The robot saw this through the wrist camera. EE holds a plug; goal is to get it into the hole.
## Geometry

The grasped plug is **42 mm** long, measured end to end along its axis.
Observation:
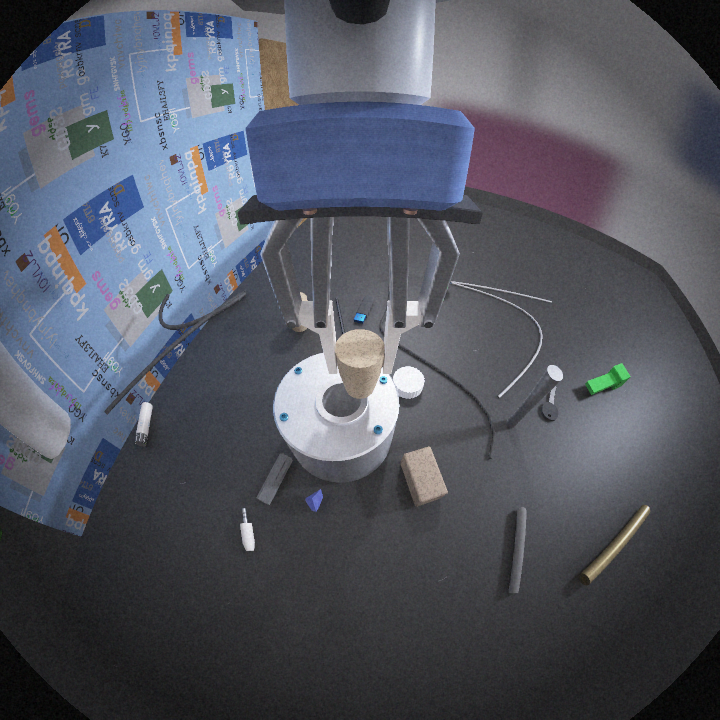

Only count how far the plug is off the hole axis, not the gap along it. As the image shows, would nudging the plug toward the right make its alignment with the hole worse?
Yes
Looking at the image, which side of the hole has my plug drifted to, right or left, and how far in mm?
Right, 14 mm
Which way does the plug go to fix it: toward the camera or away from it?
Toward the camera, 5 mm.
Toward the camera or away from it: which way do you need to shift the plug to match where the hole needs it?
Toward
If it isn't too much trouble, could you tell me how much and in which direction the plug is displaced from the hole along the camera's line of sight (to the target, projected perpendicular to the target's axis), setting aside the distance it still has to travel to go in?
5 mm away from the camera
